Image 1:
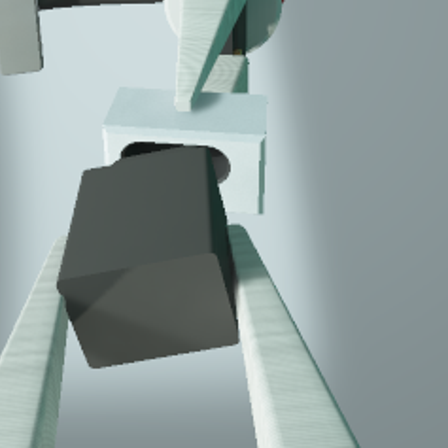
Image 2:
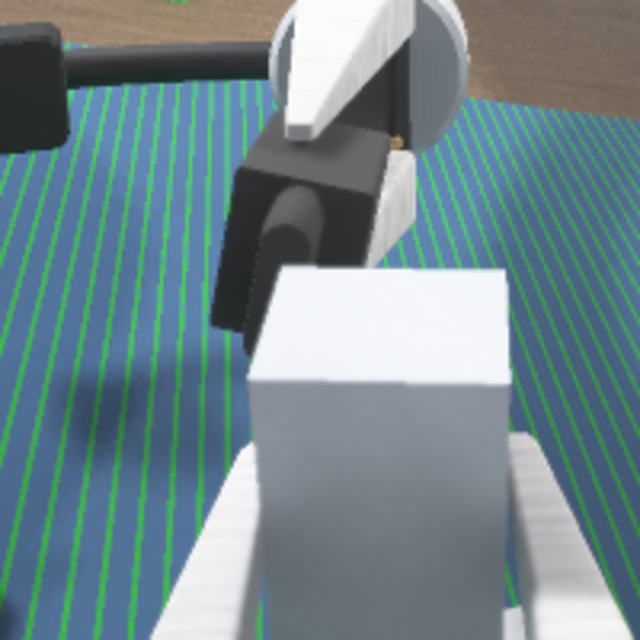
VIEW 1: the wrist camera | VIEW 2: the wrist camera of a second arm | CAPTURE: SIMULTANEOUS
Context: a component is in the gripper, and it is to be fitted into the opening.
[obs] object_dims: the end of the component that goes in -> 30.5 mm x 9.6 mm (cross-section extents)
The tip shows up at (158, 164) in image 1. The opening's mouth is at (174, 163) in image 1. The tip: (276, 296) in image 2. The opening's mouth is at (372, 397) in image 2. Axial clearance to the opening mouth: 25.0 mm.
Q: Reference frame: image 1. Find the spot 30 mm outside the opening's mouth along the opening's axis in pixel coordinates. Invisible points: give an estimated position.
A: (158, 231)

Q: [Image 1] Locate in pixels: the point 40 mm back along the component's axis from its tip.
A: (151, 282)

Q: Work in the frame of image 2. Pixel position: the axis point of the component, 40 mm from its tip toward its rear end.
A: (313, 207)

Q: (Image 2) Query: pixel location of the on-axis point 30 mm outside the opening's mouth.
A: (389, 282)

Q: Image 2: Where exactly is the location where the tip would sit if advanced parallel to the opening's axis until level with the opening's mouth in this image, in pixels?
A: (246, 393)

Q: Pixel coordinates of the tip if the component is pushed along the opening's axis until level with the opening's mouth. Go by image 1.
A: (172, 113)

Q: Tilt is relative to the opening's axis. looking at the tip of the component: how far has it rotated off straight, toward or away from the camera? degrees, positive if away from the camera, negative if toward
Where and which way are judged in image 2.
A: -8°

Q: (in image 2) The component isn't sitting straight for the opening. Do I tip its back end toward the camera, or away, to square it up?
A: Toward

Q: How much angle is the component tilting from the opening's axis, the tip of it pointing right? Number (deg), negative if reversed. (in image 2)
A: -2

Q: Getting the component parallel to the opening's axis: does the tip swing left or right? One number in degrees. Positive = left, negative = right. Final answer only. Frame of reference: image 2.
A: -2

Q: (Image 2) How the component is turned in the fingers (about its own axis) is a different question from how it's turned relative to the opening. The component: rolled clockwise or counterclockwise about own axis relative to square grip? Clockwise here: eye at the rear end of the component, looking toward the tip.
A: Counterclockwise

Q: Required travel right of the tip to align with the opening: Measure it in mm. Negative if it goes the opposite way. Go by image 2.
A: 19

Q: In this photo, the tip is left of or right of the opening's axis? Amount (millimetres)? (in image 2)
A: Left, 19 mm

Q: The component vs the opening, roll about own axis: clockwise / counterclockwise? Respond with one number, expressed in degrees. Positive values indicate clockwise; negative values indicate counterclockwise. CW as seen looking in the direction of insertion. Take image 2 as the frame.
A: -12

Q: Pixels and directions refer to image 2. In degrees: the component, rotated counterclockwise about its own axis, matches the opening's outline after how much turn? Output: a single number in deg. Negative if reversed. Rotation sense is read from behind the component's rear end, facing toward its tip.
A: -12

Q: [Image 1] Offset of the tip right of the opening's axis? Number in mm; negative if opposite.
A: -5

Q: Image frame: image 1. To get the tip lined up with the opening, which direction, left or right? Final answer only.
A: Right
